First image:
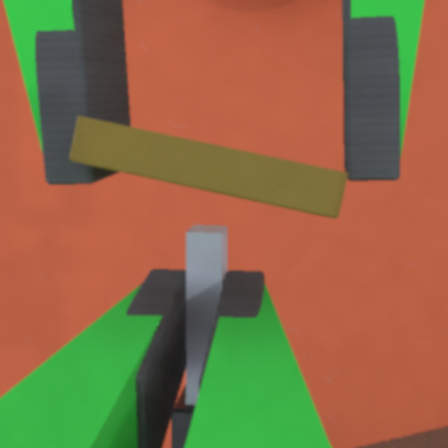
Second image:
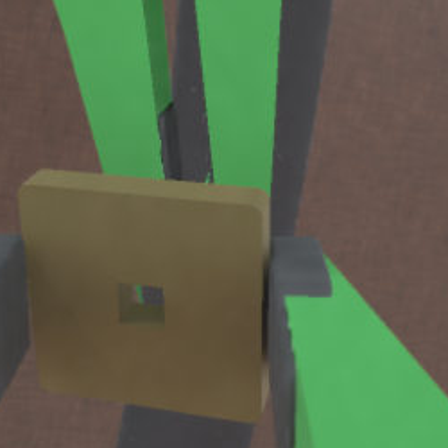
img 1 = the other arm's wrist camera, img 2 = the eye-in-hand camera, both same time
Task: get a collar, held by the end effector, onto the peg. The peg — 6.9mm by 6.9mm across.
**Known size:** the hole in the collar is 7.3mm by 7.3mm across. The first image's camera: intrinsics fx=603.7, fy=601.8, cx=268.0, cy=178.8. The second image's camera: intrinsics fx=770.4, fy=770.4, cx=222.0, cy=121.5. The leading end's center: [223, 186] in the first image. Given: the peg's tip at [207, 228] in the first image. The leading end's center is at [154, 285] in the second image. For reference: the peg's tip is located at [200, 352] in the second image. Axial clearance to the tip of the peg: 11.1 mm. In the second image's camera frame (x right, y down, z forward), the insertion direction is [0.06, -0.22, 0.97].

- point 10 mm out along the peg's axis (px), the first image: [207, 177]
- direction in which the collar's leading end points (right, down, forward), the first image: [-0.21, 0.98, 0.03]
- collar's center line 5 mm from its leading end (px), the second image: [143, 302]
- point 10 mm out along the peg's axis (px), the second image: [194, 383]
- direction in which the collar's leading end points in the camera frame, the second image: [0.24, -0.33, 0.91]
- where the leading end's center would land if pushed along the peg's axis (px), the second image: [163, 257]
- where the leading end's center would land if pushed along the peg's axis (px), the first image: [222, 253]
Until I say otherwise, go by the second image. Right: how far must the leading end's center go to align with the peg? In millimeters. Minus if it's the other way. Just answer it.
+10.2
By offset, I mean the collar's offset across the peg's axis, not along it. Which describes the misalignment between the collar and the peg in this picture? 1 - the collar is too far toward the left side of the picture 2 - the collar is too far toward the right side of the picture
1
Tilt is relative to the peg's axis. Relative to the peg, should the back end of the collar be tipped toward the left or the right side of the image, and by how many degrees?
Toward the right side, 8 degrees
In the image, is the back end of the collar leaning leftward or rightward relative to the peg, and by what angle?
Leftward, 8°
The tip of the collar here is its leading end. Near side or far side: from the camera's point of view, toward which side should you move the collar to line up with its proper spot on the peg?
Far side
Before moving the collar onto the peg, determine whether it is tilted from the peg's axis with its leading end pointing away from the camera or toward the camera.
toward
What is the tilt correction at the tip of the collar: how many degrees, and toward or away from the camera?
9° away from the camera
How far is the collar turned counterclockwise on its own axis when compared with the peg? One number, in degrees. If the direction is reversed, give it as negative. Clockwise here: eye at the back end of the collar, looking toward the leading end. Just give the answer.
-1
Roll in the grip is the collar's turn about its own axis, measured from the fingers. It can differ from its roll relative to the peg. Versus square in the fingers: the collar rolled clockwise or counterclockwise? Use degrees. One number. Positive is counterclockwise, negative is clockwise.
+1
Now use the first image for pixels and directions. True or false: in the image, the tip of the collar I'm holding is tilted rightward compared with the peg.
False
